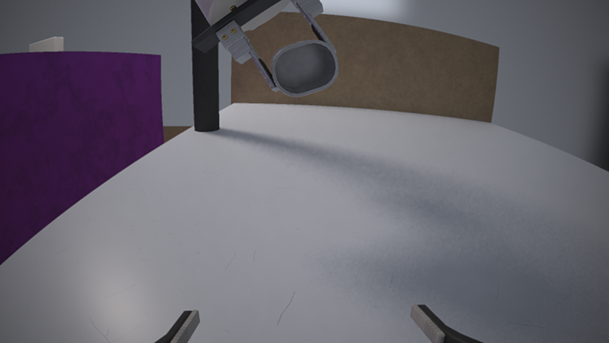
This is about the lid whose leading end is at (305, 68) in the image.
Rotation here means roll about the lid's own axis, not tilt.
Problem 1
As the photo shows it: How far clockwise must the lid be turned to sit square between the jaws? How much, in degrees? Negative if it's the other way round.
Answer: -15
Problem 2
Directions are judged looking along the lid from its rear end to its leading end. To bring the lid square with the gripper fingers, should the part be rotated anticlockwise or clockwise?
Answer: clockwise
